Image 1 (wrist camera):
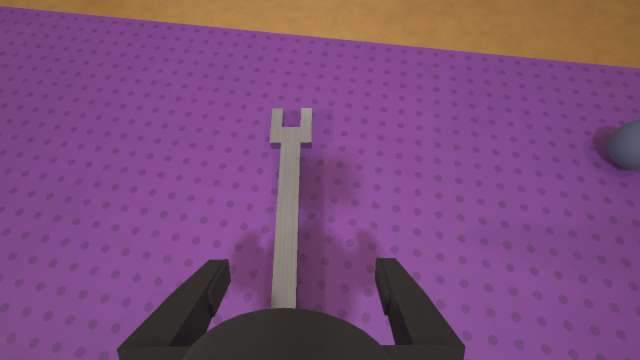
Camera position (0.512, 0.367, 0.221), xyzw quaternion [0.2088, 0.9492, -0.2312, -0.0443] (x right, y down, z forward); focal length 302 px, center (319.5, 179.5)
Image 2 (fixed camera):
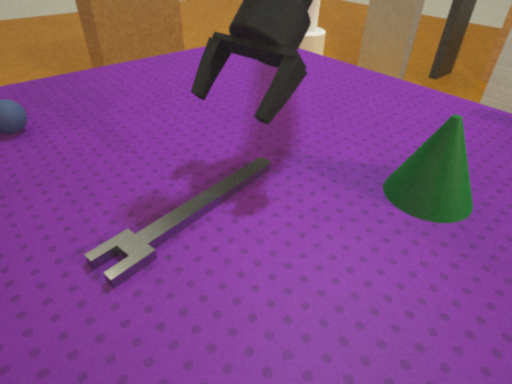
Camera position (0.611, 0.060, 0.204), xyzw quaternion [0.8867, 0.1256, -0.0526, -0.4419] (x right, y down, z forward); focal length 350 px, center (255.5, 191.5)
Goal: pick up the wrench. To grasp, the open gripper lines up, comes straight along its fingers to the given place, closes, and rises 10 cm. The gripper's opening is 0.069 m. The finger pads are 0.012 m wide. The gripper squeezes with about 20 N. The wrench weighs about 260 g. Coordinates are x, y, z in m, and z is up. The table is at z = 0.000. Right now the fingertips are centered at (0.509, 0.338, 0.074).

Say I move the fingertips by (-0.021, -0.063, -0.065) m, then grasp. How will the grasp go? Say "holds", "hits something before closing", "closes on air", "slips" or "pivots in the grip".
holds

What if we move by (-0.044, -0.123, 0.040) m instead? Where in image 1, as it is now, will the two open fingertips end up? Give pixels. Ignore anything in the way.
(221, 15) and (346, 13)

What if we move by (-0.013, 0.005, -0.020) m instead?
(267, 275) and (396, 274)

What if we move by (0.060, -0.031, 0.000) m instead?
(92, 263) and (234, 261)

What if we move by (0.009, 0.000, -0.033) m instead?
(231, 287) and (352, 286)

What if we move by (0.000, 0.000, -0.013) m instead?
(237, 274) and (371, 273)

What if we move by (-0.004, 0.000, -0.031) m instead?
(251, 277) and (372, 276)

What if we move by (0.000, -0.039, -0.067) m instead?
(239, 237) and (334, 236)
